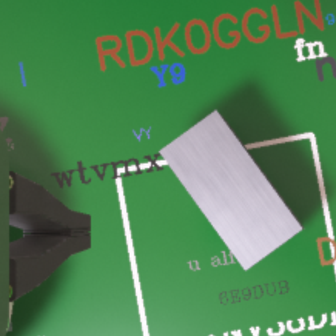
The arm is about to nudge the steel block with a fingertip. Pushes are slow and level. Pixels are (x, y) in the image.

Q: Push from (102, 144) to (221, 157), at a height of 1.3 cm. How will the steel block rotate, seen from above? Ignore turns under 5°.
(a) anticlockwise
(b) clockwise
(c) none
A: b

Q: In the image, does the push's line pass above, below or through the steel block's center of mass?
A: Above it

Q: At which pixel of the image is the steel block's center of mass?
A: (234, 191)

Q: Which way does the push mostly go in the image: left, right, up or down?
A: right
